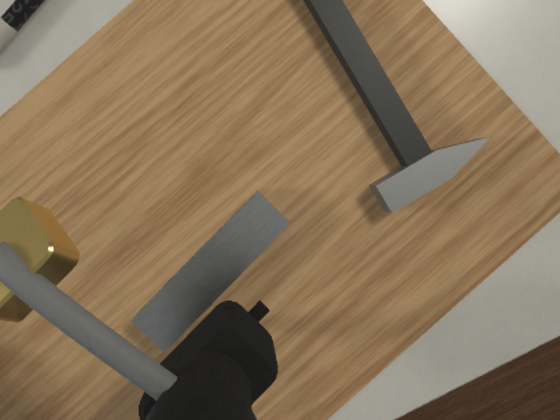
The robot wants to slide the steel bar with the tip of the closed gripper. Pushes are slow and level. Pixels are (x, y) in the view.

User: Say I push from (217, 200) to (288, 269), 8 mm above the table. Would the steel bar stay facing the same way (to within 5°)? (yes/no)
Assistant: no
